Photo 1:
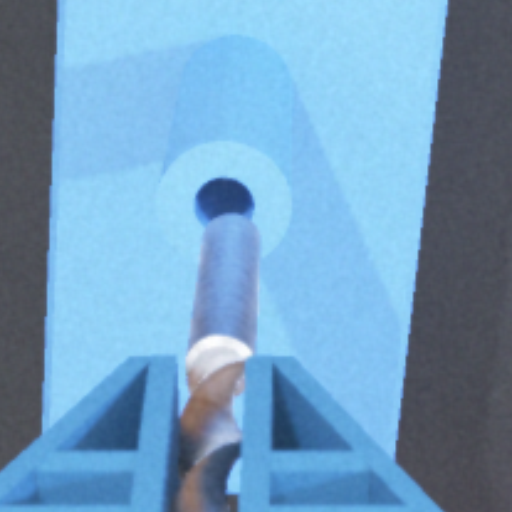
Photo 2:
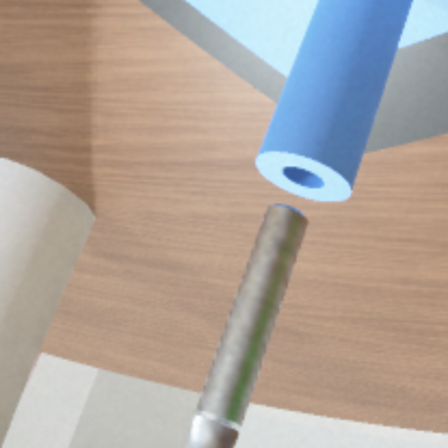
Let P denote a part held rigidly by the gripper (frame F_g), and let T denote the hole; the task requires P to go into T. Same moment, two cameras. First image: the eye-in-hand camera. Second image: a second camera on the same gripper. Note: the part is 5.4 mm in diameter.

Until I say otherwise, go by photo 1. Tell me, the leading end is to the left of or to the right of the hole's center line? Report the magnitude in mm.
1.0 mm right

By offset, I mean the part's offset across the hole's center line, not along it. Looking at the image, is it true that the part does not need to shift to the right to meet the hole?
Yes

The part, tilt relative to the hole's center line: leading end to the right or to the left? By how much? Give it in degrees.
0 deg

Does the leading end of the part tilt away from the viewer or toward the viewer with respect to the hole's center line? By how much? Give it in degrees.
0 deg

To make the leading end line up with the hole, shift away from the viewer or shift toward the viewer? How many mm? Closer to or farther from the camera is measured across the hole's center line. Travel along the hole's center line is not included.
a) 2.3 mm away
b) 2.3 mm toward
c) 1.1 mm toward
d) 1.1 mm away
c

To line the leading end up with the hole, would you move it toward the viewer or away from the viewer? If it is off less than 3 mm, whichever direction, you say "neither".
neither

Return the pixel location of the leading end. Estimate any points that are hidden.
[231, 239]

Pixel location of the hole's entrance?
[224, 205]

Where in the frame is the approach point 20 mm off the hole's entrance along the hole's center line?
[215, 285]

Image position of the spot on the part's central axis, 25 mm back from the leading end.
[221, 351]

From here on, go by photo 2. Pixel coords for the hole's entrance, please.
[303, 177]

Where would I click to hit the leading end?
[288, 212]

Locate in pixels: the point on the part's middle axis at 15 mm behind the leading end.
[251, 319]

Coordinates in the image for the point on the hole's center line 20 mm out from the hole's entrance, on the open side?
[255, 316]

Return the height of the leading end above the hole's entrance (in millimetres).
5.8

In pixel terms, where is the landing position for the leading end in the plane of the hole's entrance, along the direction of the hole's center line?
[302, 172]

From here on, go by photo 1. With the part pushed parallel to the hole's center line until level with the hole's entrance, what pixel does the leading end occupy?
[233, 217]

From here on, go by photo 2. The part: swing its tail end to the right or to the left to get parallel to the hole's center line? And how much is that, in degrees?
0 deg

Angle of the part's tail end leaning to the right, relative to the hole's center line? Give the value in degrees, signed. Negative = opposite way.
0
